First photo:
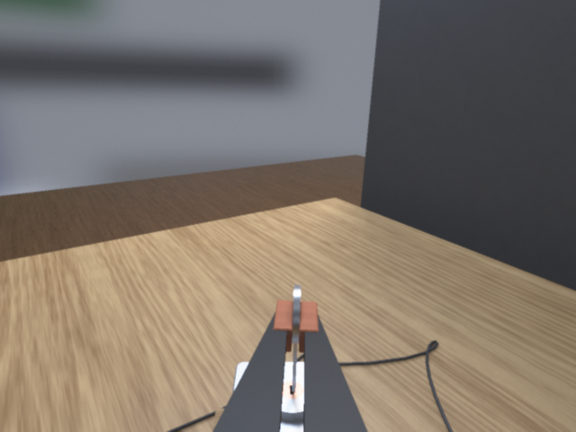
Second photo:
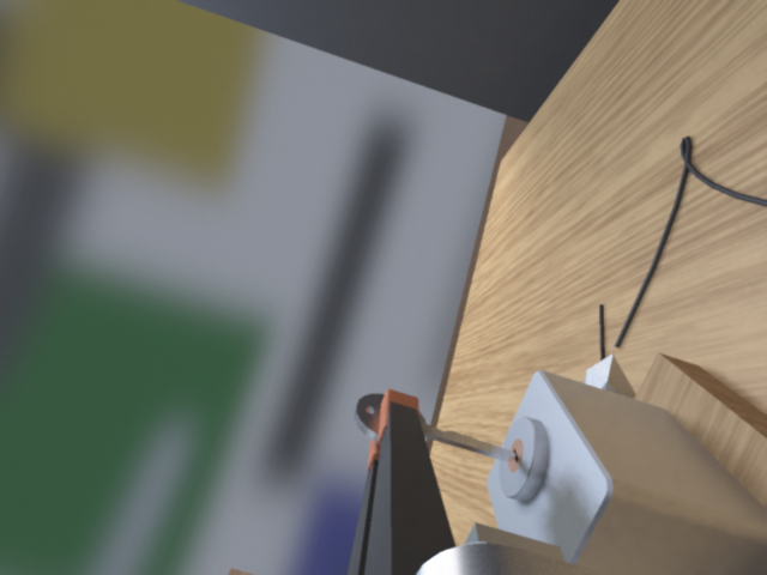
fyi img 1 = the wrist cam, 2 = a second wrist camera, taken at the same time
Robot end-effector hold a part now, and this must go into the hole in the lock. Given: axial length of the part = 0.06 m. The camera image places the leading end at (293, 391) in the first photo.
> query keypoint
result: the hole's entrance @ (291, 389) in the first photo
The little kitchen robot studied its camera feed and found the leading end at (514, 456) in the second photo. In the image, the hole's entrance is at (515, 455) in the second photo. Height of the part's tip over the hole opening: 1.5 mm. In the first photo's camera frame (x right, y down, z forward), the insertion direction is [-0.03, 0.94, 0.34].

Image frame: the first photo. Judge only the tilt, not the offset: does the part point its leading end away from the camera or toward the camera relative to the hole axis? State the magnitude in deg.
0°
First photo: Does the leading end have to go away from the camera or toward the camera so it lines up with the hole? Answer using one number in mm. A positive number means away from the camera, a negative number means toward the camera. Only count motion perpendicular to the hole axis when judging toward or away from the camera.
2.4
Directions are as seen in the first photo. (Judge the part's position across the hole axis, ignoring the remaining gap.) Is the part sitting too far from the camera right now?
No
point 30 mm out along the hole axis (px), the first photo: (293, 341)
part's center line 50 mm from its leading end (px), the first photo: (296, 307)
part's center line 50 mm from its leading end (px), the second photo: (381, 416)
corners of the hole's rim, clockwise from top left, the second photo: (514, 447), (518, 458), (516, 463), (512, 452)
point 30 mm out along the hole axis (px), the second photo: (437, 432)
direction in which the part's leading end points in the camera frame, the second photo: [0.95, 0.30, 0.06]
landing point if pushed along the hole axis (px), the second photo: (518, 457)
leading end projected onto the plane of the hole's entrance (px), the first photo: (293, 393)
